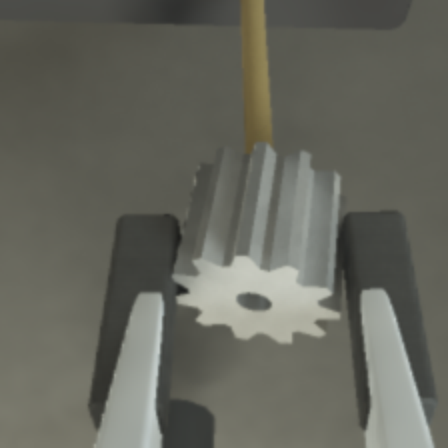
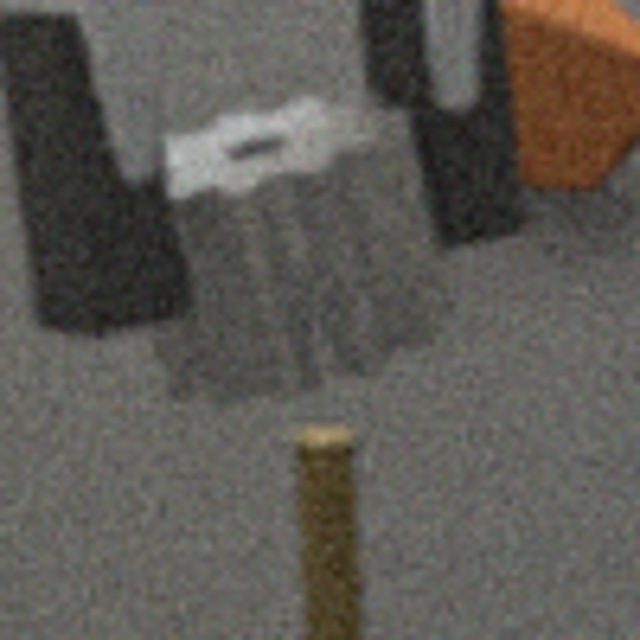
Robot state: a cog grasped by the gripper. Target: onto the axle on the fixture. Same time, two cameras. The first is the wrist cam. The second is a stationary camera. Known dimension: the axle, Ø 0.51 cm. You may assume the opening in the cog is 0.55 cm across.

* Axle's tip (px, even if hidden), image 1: (259, 164)
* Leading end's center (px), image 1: (270, 188)
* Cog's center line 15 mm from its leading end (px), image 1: (257, 279)
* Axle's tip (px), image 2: (324, 435)
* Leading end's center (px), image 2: (310, 349)
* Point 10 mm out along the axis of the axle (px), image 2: (318, 321)
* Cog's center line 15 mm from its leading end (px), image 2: (266, 184)
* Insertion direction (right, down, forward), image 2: [0.02, 0.96, 0.28]
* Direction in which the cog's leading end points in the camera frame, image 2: [0.21, 0.91, 0.35]
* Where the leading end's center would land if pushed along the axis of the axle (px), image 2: (314, 424)
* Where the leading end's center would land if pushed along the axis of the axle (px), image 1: (268, 152)
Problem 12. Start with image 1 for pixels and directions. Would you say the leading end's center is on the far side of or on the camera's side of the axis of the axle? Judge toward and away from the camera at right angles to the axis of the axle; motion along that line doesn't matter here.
Camera's side
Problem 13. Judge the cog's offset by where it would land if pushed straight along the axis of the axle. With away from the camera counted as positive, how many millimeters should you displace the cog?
3.6 mm
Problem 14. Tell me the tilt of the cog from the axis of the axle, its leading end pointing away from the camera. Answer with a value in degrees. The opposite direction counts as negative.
4
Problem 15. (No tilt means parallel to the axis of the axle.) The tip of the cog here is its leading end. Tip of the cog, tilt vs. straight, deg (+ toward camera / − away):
-4°
